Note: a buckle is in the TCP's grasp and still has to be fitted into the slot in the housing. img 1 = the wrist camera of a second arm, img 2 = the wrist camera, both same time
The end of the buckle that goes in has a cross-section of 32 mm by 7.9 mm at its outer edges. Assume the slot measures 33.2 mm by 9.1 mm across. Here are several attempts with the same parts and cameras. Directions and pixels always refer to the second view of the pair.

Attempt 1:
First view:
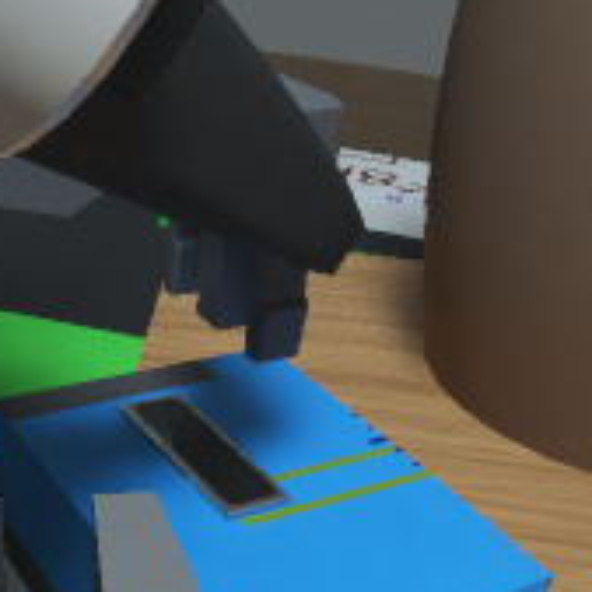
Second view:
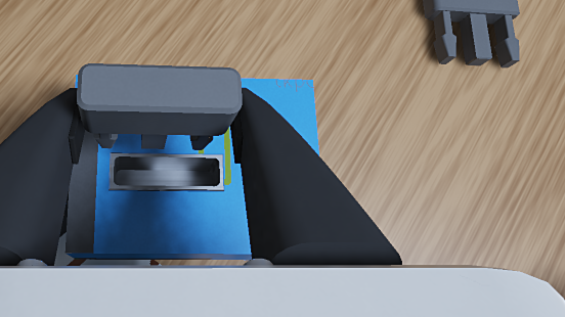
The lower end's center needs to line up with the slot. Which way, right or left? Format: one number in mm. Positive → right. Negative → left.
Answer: 5.0

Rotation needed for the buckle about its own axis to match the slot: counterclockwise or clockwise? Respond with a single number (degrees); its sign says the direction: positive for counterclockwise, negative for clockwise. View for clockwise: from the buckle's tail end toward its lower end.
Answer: 0

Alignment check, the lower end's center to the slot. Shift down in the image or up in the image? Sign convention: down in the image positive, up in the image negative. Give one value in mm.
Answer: 6.2

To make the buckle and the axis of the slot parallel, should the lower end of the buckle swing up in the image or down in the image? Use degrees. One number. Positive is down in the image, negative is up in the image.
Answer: 0
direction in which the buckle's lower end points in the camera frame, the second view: [-0.08, 0.33, 0.94]

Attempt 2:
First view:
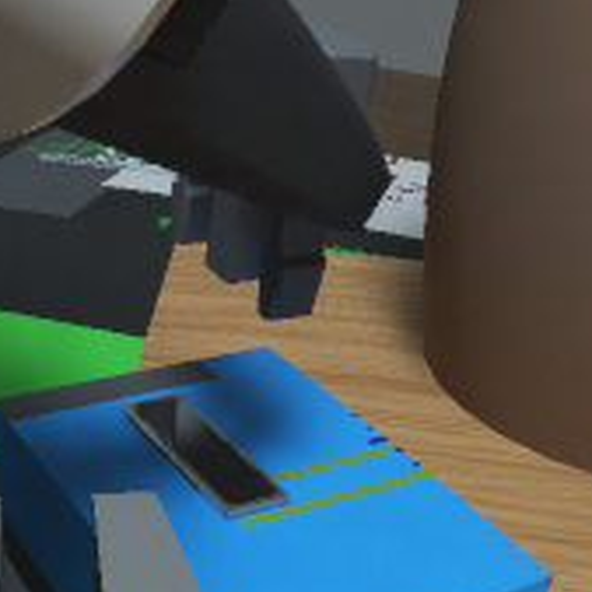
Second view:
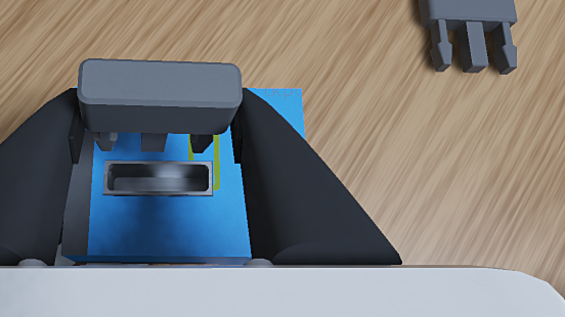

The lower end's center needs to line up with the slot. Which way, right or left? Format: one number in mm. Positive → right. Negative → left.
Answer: 0.7

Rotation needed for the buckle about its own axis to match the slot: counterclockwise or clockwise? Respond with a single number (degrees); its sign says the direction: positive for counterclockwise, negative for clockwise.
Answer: -1

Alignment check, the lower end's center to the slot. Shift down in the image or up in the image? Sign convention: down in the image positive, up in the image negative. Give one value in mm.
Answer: 4.5

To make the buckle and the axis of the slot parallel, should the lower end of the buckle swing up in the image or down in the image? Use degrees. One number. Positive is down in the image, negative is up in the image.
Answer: -2
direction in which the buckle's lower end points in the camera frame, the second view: [-0.08, 0.38, 0.92]

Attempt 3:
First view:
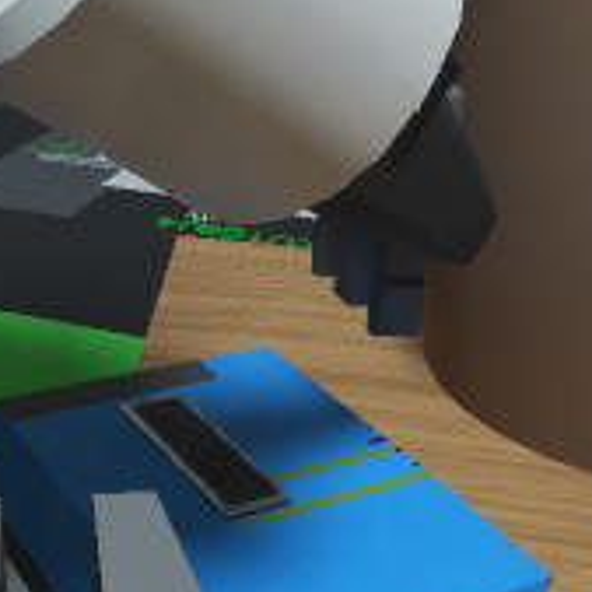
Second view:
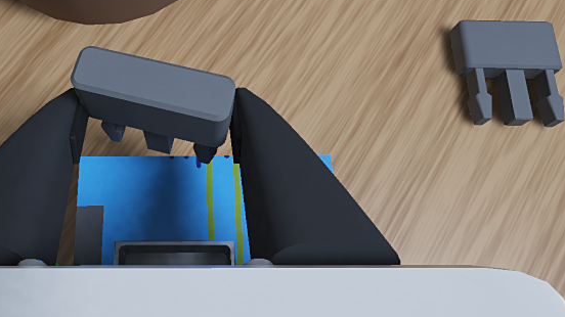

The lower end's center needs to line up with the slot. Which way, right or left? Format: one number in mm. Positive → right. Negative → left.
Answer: 2.9

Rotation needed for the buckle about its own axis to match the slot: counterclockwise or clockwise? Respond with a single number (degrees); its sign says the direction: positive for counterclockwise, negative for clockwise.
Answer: 15

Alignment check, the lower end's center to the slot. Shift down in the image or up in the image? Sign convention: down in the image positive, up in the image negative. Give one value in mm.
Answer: 31.2

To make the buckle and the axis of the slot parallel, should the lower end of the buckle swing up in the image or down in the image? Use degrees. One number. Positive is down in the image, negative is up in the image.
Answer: -1
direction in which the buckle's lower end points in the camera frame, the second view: [0.04, 0.39, 0.92]

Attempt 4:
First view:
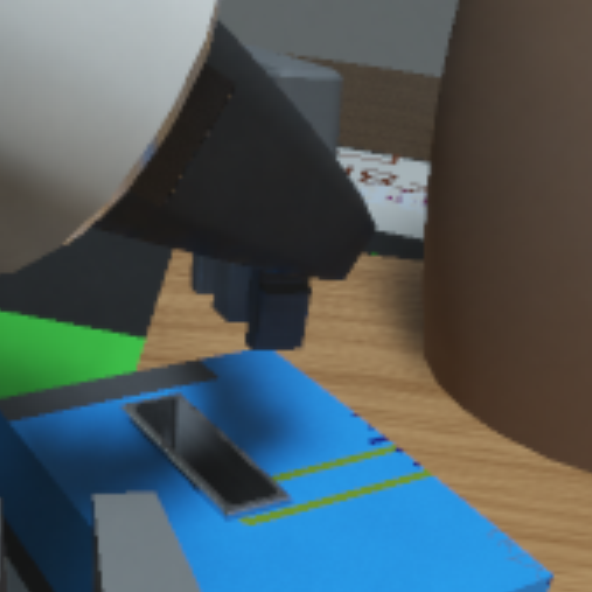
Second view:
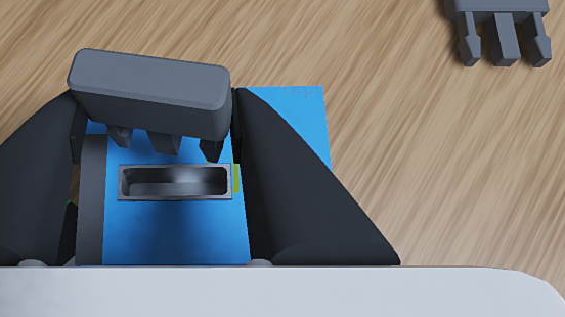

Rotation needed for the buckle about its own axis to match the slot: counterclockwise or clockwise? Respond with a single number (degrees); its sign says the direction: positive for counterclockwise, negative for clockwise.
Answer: 12

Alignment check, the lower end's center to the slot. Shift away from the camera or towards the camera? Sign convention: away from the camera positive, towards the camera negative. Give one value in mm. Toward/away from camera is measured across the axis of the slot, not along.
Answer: -5.7

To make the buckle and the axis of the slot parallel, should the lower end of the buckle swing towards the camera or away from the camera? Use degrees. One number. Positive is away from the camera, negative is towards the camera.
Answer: 4
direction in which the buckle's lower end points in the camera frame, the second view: [0.12, 0.43, 0.89]

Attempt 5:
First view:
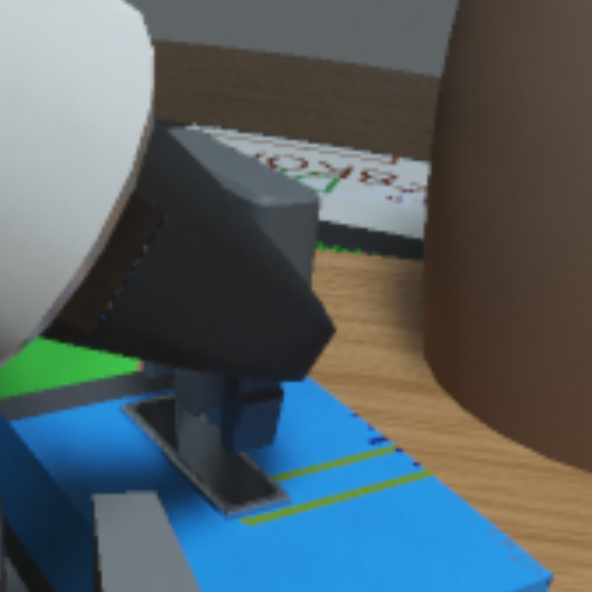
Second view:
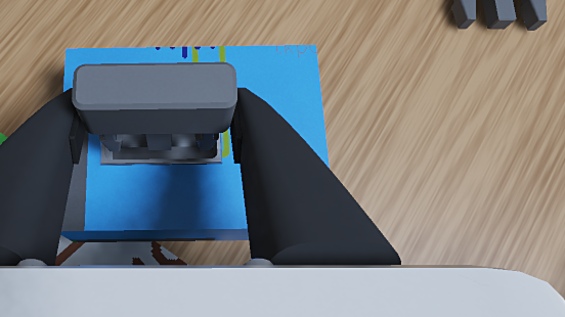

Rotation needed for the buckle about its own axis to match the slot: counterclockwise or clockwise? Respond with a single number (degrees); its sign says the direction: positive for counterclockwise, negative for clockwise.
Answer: 0

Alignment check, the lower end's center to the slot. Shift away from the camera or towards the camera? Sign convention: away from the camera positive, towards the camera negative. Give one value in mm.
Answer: 0.1

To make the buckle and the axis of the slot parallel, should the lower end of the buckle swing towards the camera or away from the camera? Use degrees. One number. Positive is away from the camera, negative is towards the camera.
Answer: 1
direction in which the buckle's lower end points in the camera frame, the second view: [0.01, 0.35, 0.94]
